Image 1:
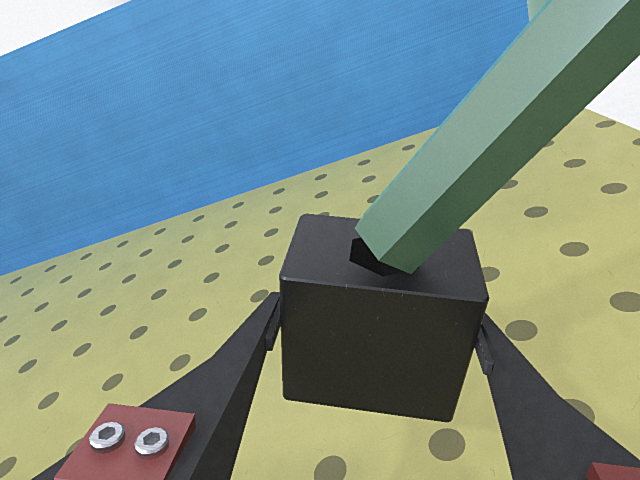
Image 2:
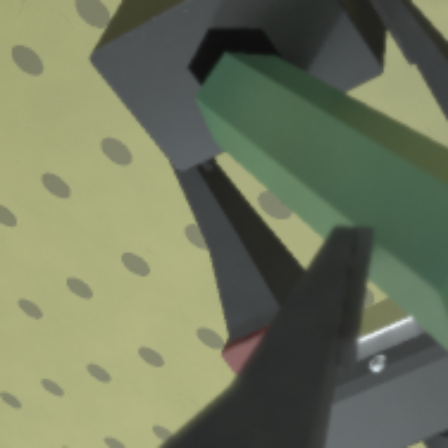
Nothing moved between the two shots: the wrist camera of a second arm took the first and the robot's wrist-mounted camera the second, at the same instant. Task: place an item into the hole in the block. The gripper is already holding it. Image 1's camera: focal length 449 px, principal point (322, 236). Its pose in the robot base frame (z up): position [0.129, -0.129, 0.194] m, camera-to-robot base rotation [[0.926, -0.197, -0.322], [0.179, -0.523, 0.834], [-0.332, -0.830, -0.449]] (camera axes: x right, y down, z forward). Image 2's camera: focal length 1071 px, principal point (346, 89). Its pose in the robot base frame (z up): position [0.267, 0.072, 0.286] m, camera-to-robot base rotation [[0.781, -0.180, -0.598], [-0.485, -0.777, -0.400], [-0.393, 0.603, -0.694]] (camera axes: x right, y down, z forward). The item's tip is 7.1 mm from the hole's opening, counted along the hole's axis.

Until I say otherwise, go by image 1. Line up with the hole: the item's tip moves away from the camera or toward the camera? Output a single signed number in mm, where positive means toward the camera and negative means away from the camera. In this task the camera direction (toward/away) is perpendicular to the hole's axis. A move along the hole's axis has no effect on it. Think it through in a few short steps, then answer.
Image 1: leading end at (386, 242), hole at (384, 253)
Image 2: leading end at (245, 99), hole at (238, 68)
Let g be the gap along the axis, d the offset away from image 1's camera, and s the offset to the right in image 1
s ≈ 0.3 mm
In image 1 it looks 3.2 mm out along the axis: 0.82 g + 0.57 d = 3.2
In image 2 it looks 6.2 mm out along the axis: 0.51 g - 0.58 d - 0.63 s = 6.2
Solving: g = 7.2 mm, d = -4.7 mm
=> -4.7
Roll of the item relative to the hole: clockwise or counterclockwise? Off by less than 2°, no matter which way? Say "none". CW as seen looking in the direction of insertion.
clockwise
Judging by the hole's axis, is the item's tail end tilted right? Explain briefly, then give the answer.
Leading end at (386, 242)
50 mm back along its center line: (517, 104)
If it were straight, that would be at (409, 64)
The difference has a component of 115.1 px right
At about 4.37 px/mm, that's 115.1 / 4.37 = 26.3 mm
Its tail end leans asin(26.3 / 50) = 32° that way, so its leading end points left
=> yes
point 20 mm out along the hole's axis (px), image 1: (391, 196)
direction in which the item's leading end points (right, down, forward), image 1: [-0.55, 0.66, 0.51]
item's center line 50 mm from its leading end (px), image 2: (326, 155)
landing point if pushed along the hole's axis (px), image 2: (250, 83)
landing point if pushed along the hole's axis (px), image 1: (384, 261)
